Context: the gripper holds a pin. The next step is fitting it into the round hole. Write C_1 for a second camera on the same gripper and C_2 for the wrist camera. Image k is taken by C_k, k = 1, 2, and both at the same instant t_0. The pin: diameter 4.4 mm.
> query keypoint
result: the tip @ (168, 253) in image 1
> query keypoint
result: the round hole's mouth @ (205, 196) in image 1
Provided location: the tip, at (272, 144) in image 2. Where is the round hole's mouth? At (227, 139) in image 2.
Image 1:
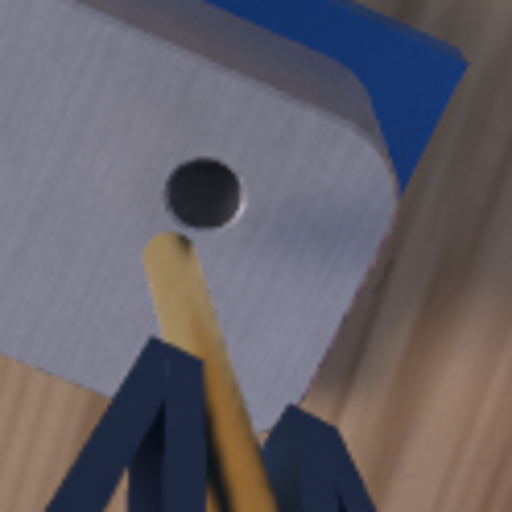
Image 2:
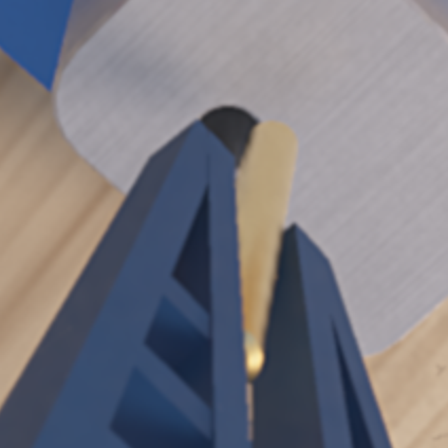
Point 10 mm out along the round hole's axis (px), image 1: (205, 235)
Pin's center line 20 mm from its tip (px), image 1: (203, 372)
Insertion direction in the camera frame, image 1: [-0.02, -0.35, 0.94]
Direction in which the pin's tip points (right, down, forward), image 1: [-0.16, -0.43, 0.89]
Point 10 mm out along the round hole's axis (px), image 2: (228, 184)
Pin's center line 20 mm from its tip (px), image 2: (257, 211)
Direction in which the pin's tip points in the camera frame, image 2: [0.07, -0.22, 0.97]
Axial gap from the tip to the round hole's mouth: 5.6 mm
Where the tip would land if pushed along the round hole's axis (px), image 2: (270, 119)
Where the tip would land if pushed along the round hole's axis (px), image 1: (169, 231)

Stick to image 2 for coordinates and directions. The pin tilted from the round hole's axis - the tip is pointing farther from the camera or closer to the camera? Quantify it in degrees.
8° farther

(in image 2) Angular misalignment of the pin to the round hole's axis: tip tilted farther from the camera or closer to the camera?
Farther

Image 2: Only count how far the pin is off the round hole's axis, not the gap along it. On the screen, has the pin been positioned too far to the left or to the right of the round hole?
It has been positioned too far to the right.

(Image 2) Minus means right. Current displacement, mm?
-3.9 mm

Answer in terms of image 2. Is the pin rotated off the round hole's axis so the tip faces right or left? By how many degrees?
5° right

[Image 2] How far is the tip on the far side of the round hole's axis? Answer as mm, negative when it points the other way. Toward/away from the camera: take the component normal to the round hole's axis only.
-1.6

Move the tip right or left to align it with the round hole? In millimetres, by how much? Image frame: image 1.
2.9 mm right
